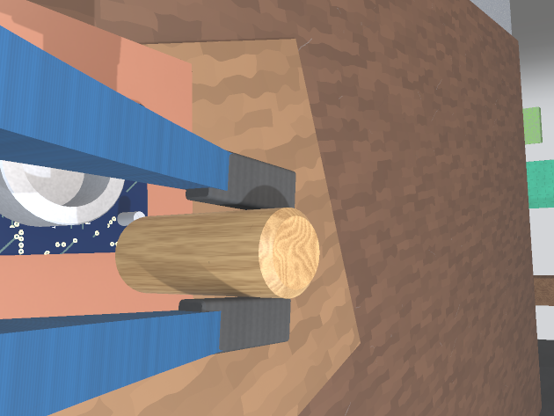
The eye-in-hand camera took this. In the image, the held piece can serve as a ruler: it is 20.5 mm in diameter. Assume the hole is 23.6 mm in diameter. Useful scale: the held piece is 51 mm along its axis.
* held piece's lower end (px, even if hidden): (146, 254)
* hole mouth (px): (70, 161)
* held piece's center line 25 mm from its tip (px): (213, 253)
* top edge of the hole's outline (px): (65, 116)
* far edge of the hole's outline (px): (111, 162)
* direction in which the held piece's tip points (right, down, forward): [-0.89, 0.04, 0.46]
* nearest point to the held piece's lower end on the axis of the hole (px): (106, 157)
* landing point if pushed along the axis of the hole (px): (110, 255)
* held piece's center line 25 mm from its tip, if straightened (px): (217, 253)

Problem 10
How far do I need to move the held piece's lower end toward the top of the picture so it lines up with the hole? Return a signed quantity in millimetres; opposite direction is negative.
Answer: +26

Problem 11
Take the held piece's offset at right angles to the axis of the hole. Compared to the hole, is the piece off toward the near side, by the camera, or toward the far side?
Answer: Toward the far side, 9 mm.

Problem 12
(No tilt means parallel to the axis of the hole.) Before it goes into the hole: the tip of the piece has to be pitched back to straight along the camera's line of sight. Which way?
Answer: Toward the lens

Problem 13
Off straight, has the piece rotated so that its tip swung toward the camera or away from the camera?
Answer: Away from the camera
